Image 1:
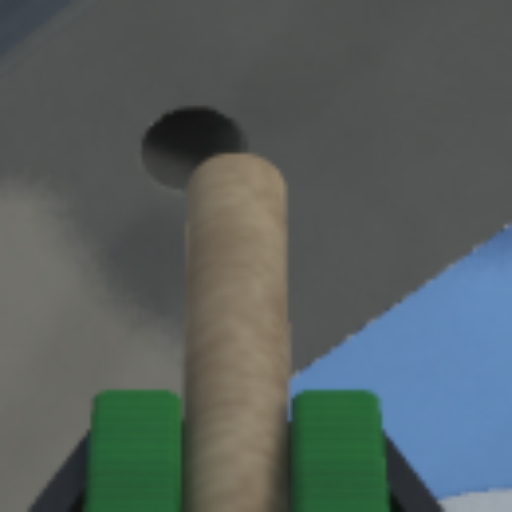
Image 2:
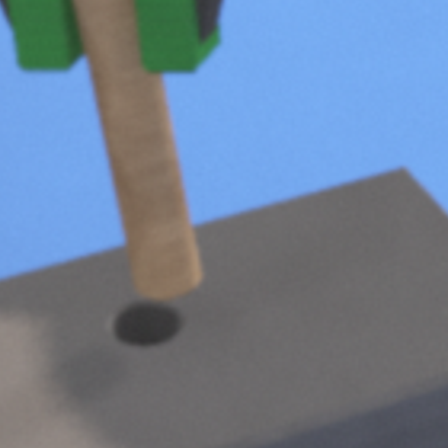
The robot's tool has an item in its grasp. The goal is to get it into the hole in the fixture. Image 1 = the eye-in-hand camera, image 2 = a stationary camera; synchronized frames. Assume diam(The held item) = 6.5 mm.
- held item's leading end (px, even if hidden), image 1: (236, 187)
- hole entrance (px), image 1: (191, 152)
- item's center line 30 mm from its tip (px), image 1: (236, 495)
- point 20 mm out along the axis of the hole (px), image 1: (227, 342)
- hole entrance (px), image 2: (146, 322)
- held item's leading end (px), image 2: (168, 284)
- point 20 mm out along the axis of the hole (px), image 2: (134, 150)
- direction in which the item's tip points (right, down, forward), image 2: [0.09, 0.81, 0.58]
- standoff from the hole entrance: 0.47 cm
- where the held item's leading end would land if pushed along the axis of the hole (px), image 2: (171, 323)
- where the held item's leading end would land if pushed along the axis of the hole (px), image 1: (227, 145)

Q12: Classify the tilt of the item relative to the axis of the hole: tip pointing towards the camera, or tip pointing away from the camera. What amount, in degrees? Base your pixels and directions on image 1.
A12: away, 1 degree

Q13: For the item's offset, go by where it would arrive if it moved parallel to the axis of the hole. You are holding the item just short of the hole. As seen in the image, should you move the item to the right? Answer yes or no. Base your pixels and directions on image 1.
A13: No

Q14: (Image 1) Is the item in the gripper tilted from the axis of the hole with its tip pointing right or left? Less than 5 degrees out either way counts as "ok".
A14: right

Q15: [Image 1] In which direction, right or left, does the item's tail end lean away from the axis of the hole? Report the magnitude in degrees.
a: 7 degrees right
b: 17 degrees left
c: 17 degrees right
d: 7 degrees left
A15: d
